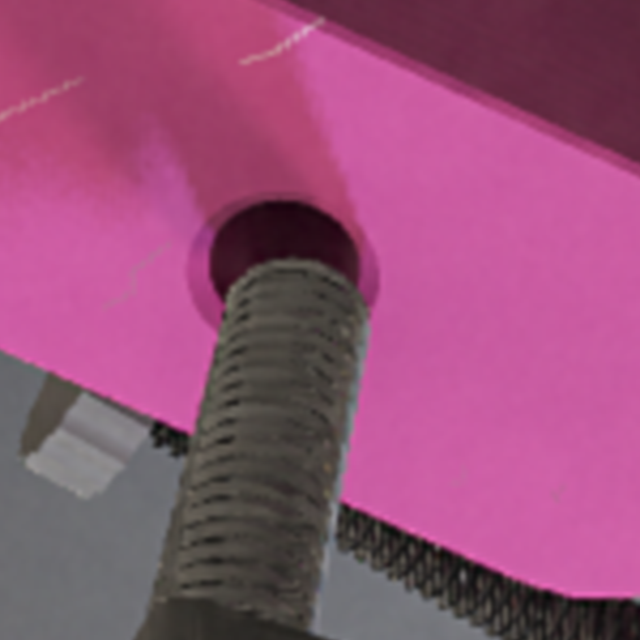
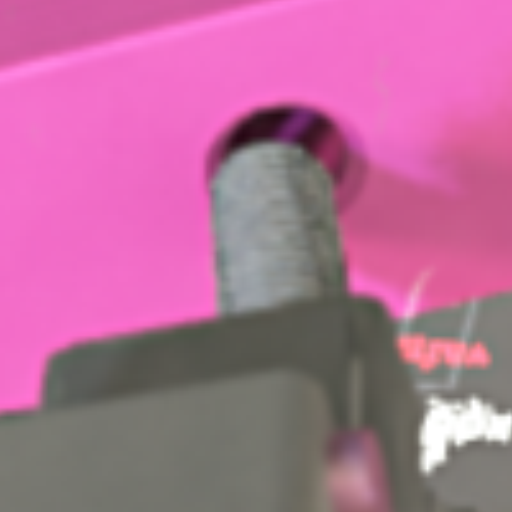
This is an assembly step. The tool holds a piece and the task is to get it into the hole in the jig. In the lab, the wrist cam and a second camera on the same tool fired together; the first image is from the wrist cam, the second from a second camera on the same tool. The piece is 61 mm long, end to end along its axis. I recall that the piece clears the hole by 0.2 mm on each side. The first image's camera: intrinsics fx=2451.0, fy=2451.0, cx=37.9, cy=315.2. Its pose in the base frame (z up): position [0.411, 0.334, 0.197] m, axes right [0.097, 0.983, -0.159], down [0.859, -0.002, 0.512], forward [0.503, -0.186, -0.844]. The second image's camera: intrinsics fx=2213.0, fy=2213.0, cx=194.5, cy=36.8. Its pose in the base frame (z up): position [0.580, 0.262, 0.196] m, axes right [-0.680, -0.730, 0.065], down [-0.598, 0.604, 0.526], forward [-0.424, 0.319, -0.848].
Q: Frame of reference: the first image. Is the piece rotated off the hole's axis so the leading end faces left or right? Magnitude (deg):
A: 3° right
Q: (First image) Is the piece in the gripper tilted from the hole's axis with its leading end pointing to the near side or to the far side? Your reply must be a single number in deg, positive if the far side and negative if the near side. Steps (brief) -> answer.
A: If it were straight, the piece would be seen about 31° from end-on
It's seen about 39° from end-on
Its rear end leans 39 - 31 = 8° to the far side, so its leading end points to the near side
=> -8
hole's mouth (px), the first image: x=282, y=276
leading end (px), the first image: x=299, y=313
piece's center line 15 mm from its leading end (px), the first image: x=266, y=461
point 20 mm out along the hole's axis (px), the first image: x=257, y=439
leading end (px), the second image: x=270, y=196
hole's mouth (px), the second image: x=286, y=168
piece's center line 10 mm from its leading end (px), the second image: x=278, y=259
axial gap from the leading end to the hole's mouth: 3.4 mm
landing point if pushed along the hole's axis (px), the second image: x=266, y=171
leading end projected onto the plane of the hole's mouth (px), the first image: x=302, y=288
